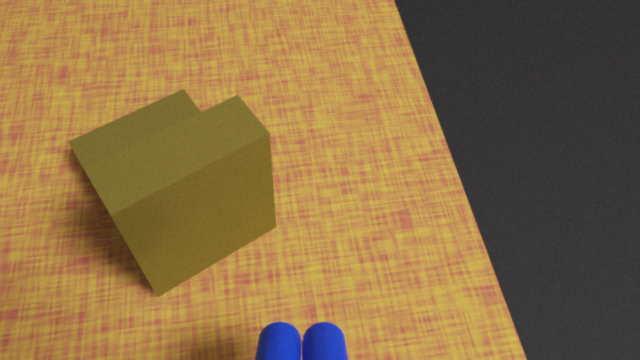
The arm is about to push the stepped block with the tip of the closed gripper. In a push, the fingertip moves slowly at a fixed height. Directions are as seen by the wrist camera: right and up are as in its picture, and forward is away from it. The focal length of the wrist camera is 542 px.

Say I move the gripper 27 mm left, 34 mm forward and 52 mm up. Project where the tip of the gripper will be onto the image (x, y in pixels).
(223, 160)

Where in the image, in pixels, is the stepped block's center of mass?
(179, 186)

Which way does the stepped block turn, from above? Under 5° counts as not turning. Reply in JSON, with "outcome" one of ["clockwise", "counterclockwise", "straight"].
{"outcome": "counterclockwise"}

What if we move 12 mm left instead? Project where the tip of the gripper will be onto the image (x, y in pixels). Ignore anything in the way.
(257, 344)

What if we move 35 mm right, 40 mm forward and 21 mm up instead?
(405, 248)

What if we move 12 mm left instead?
(256, 344)

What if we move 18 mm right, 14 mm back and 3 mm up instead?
(372, 350)
